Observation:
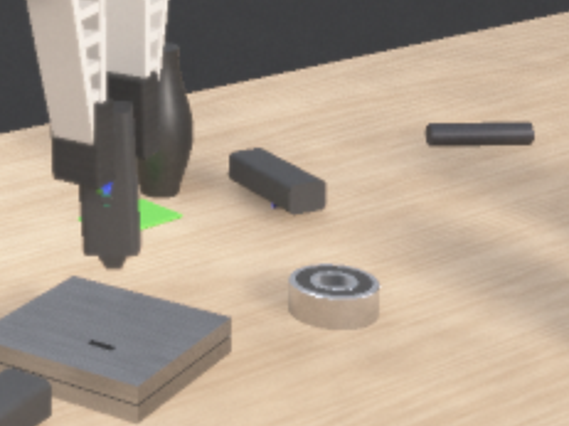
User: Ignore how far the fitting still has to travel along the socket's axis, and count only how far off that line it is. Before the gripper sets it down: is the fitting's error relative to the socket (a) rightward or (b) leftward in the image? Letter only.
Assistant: a
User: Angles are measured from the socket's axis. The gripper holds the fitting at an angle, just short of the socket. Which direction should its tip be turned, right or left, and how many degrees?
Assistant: Left, 4 degrees
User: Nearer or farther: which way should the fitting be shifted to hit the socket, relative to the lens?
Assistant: Farther
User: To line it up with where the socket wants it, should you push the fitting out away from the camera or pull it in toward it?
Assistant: Push out
